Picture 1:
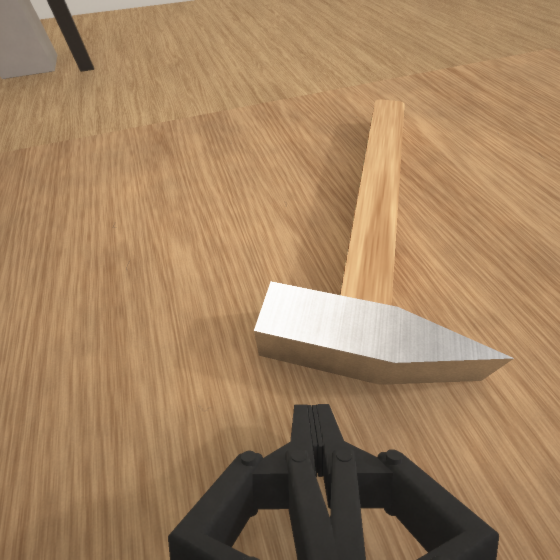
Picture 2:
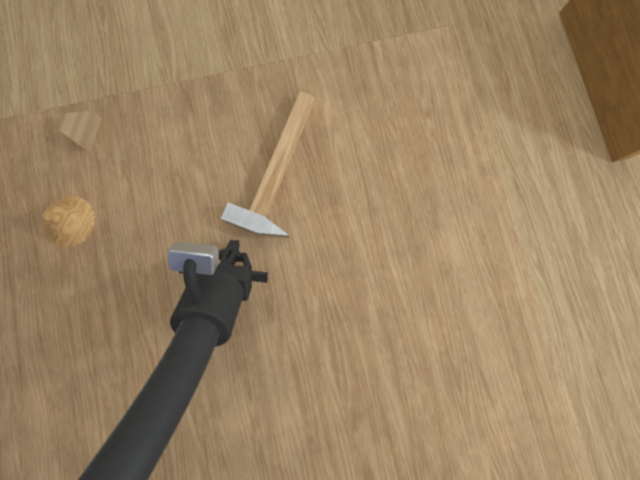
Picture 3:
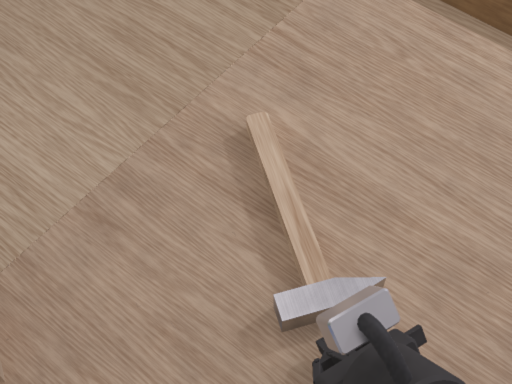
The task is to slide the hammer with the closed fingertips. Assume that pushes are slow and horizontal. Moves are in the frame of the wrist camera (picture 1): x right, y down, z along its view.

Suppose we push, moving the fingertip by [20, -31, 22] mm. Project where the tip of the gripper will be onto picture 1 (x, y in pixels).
[348, 333]

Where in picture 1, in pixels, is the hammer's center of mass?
[355, 313]

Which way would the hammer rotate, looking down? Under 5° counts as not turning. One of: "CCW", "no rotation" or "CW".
no rotation

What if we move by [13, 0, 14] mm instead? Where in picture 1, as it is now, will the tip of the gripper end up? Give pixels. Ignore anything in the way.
[338, 404]

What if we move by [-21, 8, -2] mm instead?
[260, 439]

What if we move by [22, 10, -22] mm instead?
[383, 477]
